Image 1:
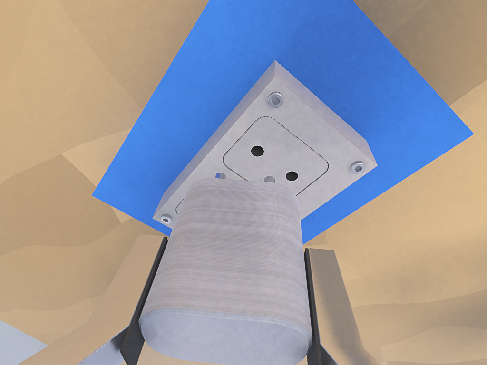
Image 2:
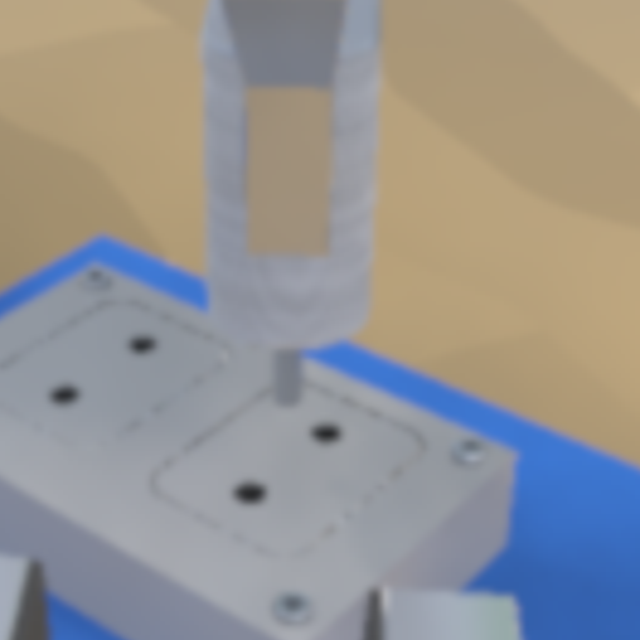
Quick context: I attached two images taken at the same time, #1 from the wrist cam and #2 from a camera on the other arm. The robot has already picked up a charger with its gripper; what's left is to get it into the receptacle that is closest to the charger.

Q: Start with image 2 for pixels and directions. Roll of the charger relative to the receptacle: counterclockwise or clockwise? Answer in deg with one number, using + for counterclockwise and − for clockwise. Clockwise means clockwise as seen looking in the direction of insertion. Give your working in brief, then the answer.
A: Across its tip, its midline runs from [276, 364] to [303, 365]
Matched to the receptacle, that would run from [279, 360] to [300, 370]
So it's rolled about 36° counterclockwise
=> 36
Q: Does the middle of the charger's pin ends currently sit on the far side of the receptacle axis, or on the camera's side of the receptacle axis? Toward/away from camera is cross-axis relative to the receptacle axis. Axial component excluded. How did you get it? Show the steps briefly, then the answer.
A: Image 2: tip at [289, 365], receptacle at [289, 462]
Image 1: tip at [245, 177], receptacle at [275, 164]
Let g be the gap along the axis, d the offset away from image 2's camera, and s the offset to the right in image 2
s ≈ 0.2 mm
In image 2 it looks 15.4 mm out along the axis: 0.78 g + 0.63 d = 15.4
In image 1 it looks -11.5 mm across the axis (right is positive): -1.0 d + 0.04 s = -11.5
Solving: g = 10.4 mm, d = 11.5 mm
=> far side
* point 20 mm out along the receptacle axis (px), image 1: [274, 195]
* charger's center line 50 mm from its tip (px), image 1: [230, 295]
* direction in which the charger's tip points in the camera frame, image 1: [0.08, -0.61, 0.79]
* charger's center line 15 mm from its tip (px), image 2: [291, 285]
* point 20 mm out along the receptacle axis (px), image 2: [288, 357]
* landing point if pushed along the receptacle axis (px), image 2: [290, 417]
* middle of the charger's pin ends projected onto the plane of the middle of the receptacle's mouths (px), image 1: [247, 162]
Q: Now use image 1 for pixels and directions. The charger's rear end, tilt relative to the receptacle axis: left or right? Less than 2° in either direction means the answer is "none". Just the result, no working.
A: none
